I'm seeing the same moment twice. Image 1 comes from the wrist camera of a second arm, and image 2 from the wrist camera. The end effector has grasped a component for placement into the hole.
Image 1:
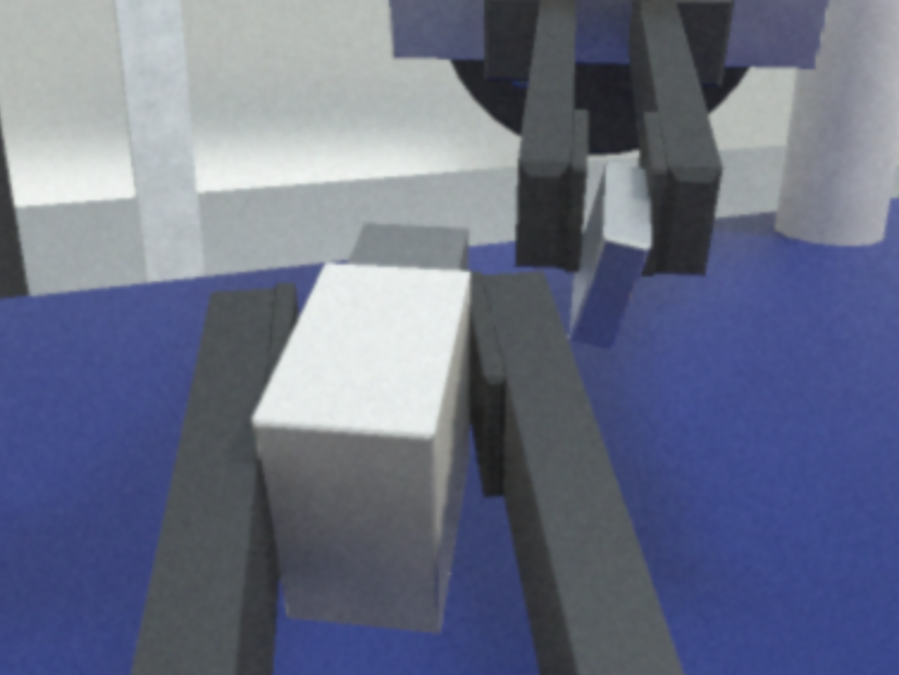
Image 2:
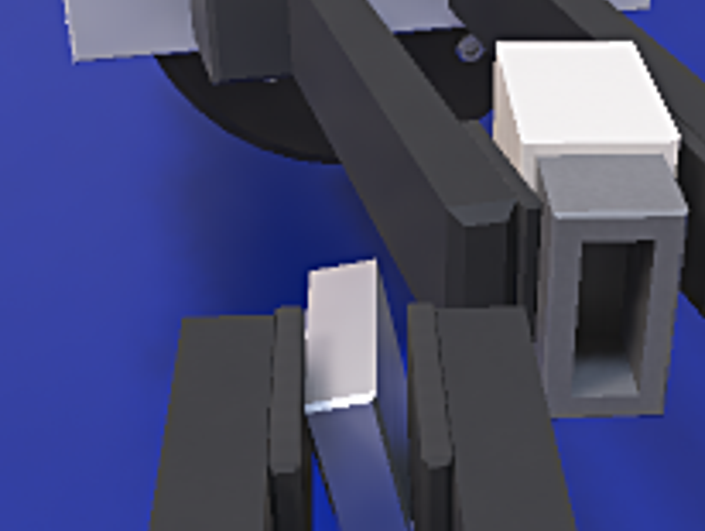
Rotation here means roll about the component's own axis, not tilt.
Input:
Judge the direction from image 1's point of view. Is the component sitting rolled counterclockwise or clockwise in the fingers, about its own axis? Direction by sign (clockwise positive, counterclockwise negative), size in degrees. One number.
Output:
11.3
